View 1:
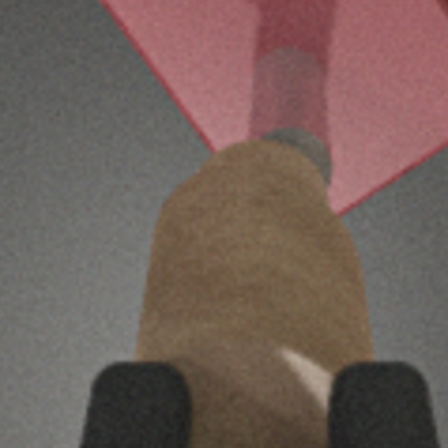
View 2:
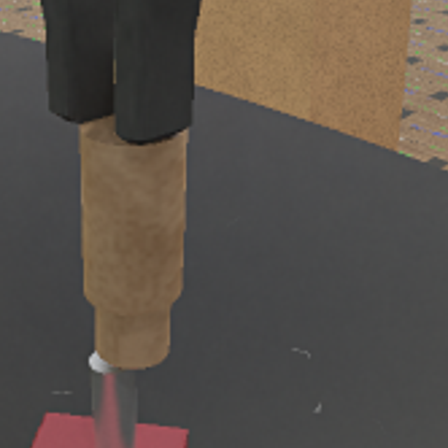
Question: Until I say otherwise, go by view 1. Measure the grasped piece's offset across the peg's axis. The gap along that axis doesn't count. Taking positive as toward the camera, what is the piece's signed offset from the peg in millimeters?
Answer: -3 mm

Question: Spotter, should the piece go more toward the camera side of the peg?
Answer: Yes

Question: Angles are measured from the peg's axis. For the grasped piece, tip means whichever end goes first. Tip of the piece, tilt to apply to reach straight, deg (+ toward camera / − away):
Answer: -3°

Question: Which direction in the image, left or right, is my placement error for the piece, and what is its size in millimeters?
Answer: Left, 3 mm

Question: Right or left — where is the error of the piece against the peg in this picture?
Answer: Left

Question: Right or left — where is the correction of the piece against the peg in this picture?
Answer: Right
